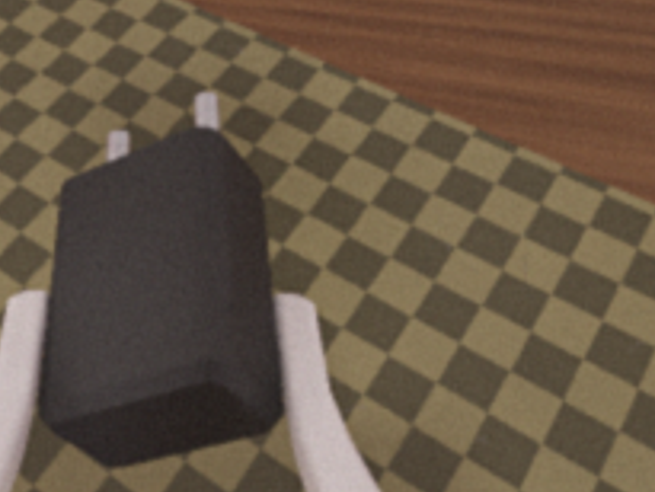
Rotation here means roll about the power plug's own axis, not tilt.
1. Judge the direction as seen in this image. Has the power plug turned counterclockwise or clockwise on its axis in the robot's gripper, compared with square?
counterclockwise
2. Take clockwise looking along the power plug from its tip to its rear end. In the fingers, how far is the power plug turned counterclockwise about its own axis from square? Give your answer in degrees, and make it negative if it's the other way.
-32
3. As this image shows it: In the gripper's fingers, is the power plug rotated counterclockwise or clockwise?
counterclockwise
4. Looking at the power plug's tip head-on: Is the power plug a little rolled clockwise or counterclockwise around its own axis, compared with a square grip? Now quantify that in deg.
32 degrees clockwise
